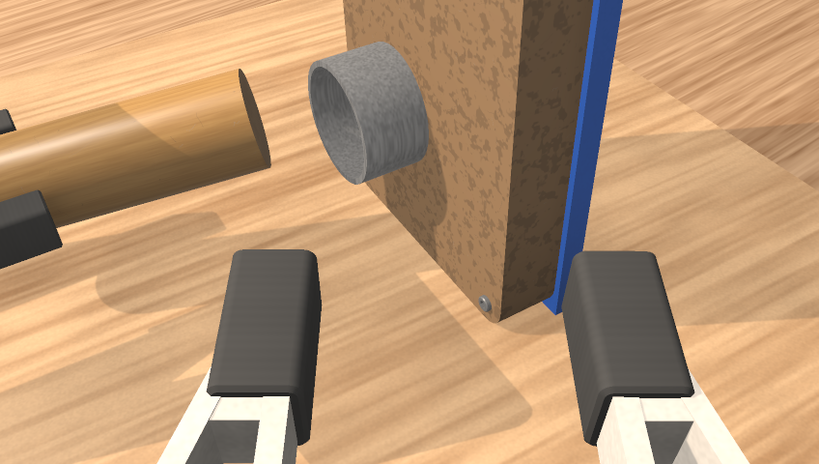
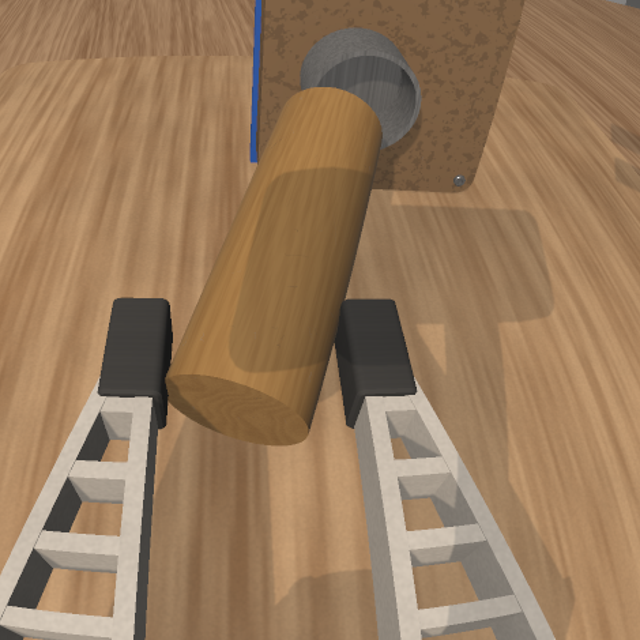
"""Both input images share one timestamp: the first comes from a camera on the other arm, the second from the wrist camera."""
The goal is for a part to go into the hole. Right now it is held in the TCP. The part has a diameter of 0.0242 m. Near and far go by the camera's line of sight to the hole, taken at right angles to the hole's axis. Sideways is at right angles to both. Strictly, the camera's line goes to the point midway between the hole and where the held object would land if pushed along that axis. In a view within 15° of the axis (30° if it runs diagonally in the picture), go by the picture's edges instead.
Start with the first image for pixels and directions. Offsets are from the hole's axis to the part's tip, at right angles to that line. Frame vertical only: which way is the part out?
Toward the top
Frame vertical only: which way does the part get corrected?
Toward the bottom
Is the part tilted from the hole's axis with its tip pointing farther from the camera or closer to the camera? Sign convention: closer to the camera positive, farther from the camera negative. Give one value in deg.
21
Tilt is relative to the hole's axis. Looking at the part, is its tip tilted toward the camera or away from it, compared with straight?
toward
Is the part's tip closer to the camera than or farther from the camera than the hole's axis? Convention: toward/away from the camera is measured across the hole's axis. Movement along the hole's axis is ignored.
Farther
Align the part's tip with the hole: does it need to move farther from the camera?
No
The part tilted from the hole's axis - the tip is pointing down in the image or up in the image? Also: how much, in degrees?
Down, 3°
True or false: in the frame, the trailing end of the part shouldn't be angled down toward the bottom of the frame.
False
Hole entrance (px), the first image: (336, 123)
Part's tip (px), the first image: (255, 118)
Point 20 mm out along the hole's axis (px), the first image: (257, 151)
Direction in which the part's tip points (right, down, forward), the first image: [0.96, -0.27, 0.03]
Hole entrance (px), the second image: (364, 104)
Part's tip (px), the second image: (330, 130)
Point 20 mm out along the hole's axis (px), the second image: (381, 145)
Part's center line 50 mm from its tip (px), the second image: (271, 306)
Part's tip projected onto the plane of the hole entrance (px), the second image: (321, 99)
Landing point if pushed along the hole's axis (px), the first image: (314, 99)
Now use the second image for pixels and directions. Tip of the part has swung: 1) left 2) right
2
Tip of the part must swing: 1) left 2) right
1
